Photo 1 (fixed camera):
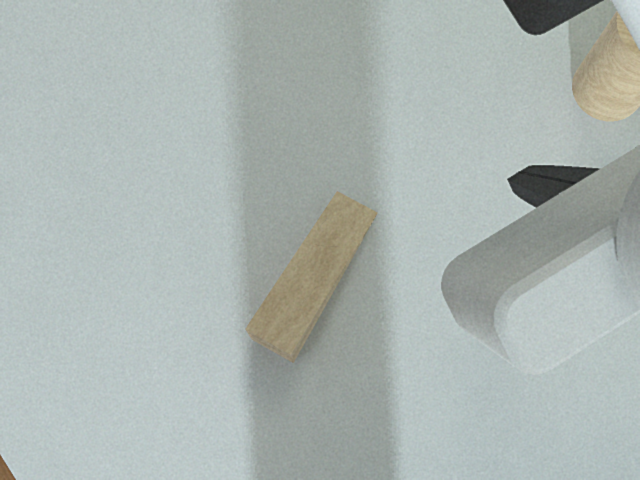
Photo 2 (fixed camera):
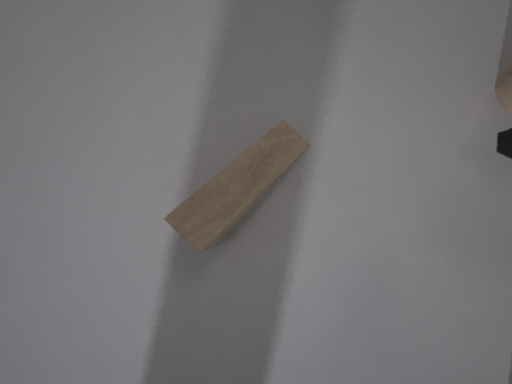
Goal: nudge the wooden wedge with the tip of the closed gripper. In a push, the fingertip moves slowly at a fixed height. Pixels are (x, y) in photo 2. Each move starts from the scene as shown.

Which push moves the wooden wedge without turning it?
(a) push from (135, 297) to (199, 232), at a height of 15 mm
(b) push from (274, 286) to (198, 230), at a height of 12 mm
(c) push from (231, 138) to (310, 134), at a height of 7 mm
(a)
